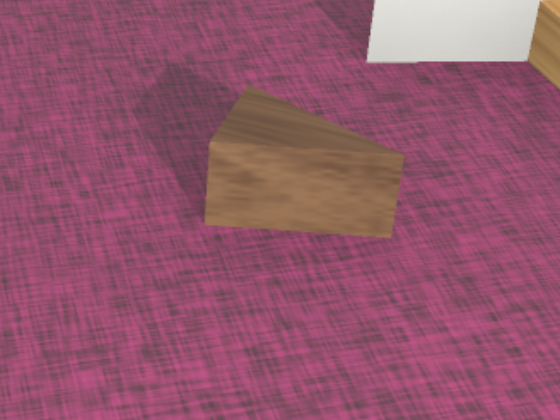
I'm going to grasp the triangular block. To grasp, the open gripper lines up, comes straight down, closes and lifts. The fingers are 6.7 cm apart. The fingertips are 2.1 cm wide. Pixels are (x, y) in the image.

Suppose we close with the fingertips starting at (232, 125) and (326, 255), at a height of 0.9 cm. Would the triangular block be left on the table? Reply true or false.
false
